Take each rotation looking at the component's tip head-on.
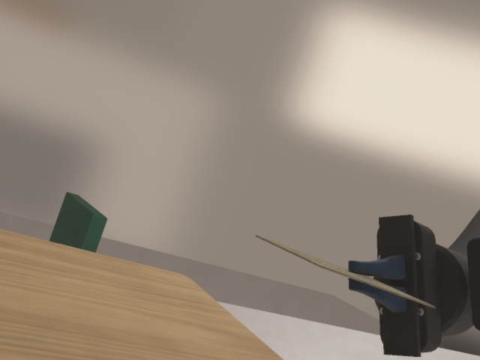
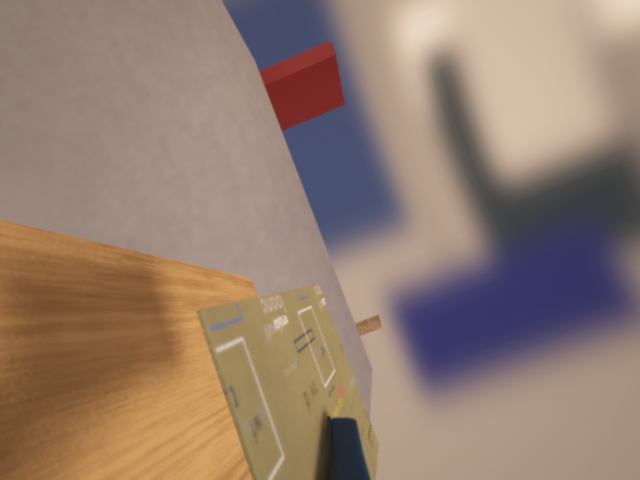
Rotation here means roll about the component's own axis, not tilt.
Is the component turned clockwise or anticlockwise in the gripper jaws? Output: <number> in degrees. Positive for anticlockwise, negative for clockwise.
-21

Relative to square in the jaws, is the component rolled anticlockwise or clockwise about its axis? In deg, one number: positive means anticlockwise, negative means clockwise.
-21
